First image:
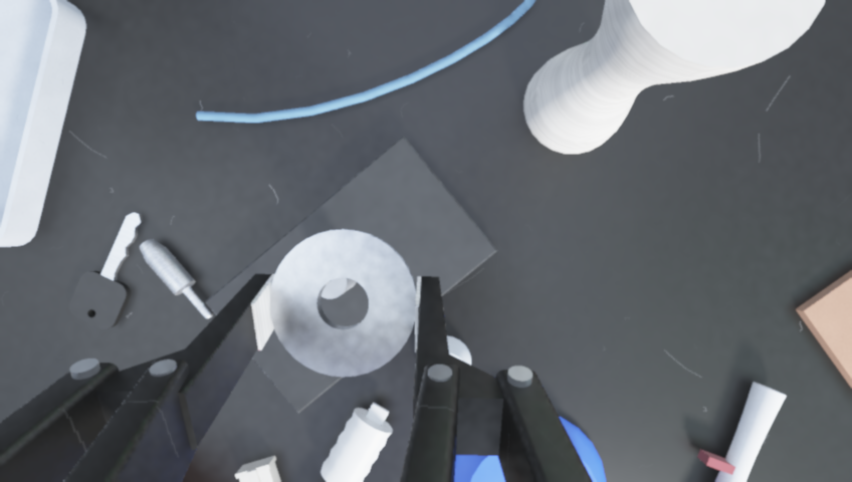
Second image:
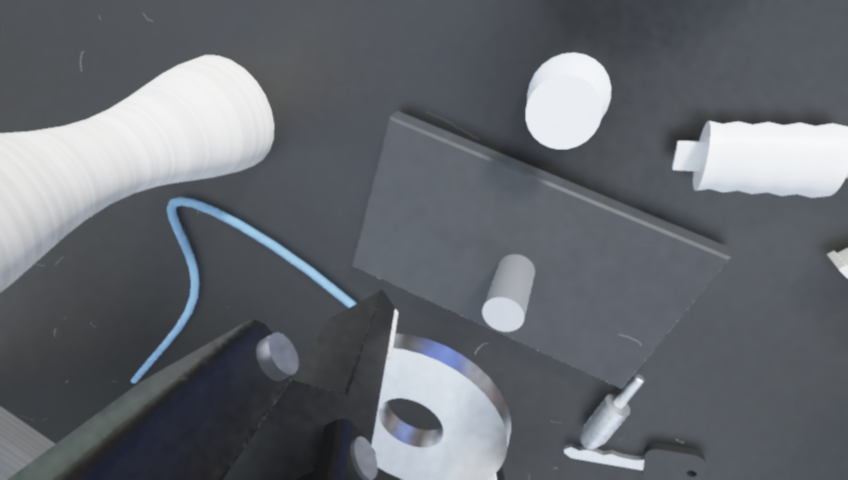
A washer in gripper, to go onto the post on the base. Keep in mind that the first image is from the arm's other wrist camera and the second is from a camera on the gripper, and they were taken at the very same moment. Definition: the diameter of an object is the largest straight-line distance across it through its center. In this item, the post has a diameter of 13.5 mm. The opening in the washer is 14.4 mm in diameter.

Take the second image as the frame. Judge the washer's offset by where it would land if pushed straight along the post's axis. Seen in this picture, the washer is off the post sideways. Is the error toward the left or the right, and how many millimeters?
Toward the left, 12.6 mm

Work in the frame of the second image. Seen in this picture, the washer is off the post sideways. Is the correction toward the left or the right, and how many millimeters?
Toward the right, 12.6 mm

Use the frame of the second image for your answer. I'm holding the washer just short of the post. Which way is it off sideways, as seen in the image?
Left.

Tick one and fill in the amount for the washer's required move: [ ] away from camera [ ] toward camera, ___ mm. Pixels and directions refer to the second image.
Away from camera, 11.4 mm

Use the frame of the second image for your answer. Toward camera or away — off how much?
11.4 mm toward the camera.
